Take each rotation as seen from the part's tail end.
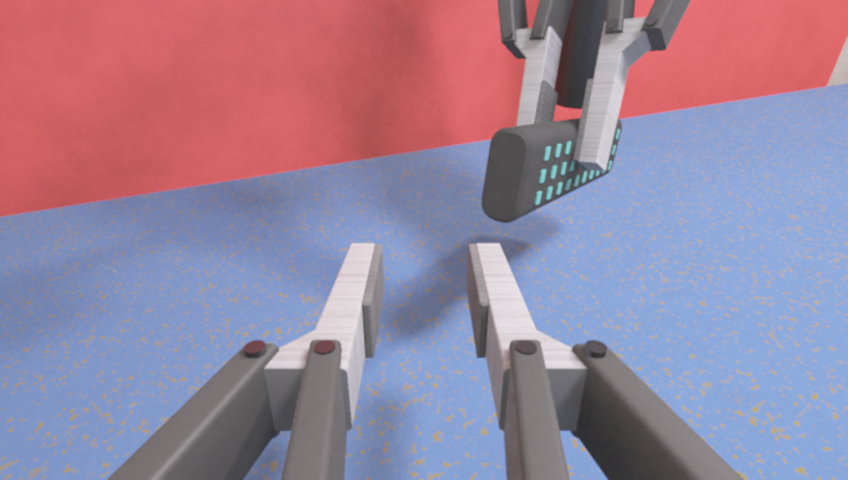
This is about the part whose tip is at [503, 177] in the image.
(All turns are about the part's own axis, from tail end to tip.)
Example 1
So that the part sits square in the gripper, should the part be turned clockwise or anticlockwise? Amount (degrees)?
clockwise, 8°
